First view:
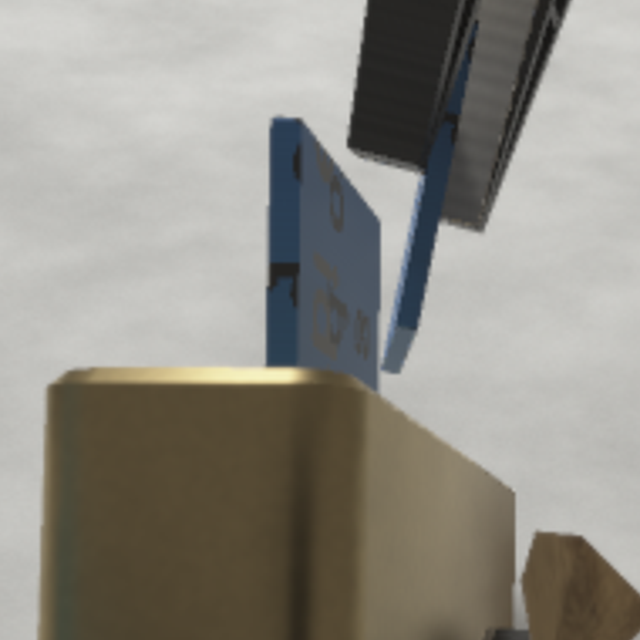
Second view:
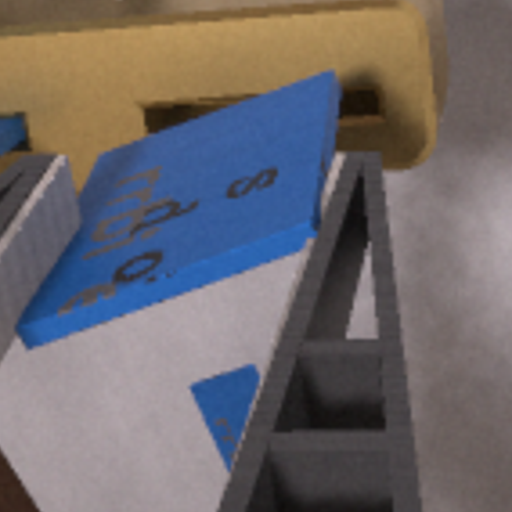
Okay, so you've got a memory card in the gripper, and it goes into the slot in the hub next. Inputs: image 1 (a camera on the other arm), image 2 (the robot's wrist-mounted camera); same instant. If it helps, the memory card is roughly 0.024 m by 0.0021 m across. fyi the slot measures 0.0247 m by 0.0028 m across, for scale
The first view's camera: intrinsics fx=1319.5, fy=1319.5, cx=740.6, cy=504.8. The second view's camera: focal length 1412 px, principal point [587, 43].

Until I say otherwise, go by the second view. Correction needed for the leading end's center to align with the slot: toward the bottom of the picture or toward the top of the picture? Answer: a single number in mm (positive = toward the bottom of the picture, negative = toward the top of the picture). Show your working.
Leading end at [220, 119], slot at [260, 113]
Gap along the axis ≈ 12.2 mm
Pushed straight in, it lands at [244, 91]
Its miss has a component of 21.7 px toward the top of the picture
Scale that way ≈ 9.24 px/mm
Offset = 21.7 / 9.24 = 2.3 mm
So: 2.3
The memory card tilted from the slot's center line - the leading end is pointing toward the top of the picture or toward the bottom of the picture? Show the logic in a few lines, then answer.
Leading end at [220, 119]
30 mm back along its center line: [172, 274]
If it were straight, that would be at [140, 216]
The difference has a component of 60.3 px toward the bottom of the picture
At about 12.51 px/mm, that's 60.3 / 12.51 = 4.8 mm
Its rear end leans asin(4.8 / 30) = 9° that way, so its leading end points toward the top of the picture
So: up
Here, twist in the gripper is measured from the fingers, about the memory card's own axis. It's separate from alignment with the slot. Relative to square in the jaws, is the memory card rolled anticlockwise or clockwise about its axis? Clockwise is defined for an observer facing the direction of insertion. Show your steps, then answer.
Across its leading end, its midline runs from [104, 162] to [337, 77]
Square in the fingers, that would run from [93, 127] to [346, 112]
So it's rolled about 18° anticlockwise
So: anticlockwise
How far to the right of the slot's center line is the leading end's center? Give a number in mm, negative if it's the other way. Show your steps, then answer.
Leading end at [220, 119], slot at [260, 113]
Gap along the axis ≈ 12.2 mm
Pushed straight in, it lands at [244, 91]
Its miss has a component of 15.0 px to the left
Scale that way ≈ 9.58 px/mm
Offset = 15.0 / 9.58 = 1.6 mm
So: -1.6
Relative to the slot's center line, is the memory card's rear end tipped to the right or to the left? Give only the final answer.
right
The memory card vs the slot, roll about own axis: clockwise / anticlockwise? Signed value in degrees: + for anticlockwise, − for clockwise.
16
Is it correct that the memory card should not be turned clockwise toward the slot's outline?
No
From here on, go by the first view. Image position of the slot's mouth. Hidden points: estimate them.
[422, 471]
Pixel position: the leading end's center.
[397, 352]
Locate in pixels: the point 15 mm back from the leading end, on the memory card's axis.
[425, 215]
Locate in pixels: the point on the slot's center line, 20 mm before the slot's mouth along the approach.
[424, 282]
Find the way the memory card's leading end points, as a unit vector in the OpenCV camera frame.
[-0.16, 0.98, -0.14]
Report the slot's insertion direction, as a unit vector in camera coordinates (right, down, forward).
[0.01, 1.00, -0.08]
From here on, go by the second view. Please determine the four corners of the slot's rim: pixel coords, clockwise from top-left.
[140, 109], [376, 90], [379, 116], [144, 135]
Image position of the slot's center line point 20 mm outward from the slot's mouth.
[222, 165]
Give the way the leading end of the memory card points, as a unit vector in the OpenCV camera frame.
[-0.12, -0.34, 0.93]
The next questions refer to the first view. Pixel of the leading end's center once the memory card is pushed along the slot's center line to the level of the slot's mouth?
[395, 470]
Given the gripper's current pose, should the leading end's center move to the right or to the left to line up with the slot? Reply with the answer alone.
right
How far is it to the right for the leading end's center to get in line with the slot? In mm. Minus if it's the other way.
2.7
